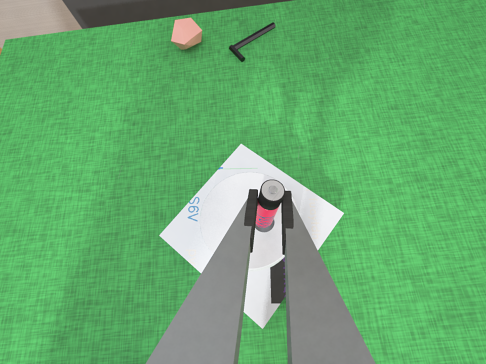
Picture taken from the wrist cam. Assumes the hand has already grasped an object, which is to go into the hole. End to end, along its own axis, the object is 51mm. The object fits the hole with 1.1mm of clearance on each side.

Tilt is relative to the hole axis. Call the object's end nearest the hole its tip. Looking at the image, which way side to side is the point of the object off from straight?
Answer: Left
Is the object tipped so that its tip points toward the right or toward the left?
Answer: Its tip points toward the left.
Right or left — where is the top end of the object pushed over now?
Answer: It is pushed over to the right.
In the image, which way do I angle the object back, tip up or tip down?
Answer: Tip up
